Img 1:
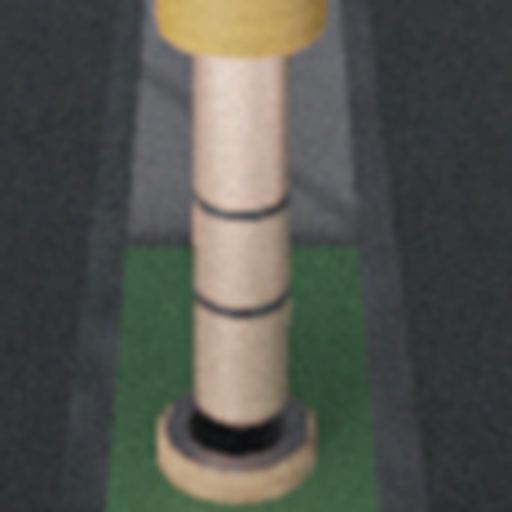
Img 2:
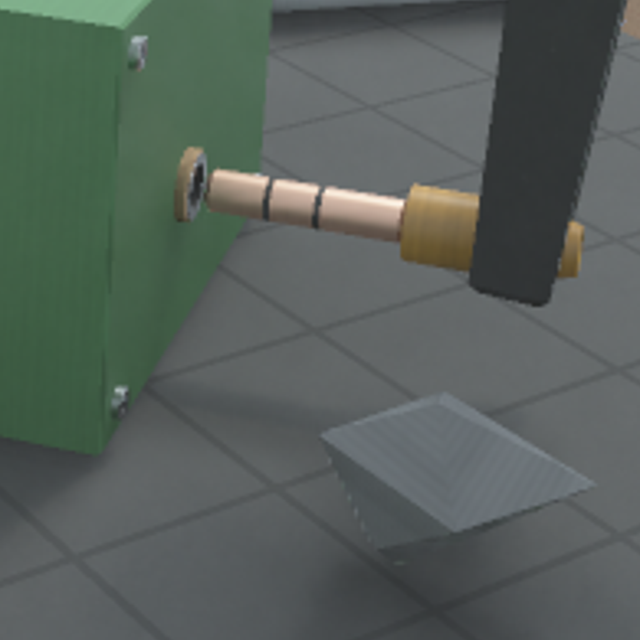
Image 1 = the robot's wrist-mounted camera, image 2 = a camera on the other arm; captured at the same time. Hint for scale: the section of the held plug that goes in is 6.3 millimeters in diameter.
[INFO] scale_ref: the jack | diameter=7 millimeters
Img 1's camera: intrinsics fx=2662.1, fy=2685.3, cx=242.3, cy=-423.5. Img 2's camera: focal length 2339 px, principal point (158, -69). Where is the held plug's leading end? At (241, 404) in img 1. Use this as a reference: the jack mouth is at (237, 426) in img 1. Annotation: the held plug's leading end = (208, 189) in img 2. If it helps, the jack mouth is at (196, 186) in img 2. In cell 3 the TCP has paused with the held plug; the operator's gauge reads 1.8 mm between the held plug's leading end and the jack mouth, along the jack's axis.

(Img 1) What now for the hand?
It's lined up and straight, so guide it straight in.
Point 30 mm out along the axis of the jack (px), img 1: (237, 42)
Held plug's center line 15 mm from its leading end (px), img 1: (242, 216)
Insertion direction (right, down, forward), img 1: [0.00, 0.94, 0.33]
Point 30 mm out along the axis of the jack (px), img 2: (396, 220)
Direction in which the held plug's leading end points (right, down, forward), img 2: [-0.96, -0.13, 0.26]
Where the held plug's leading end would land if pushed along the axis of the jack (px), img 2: (196, 187)
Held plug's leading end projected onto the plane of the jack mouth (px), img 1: (241, 426)
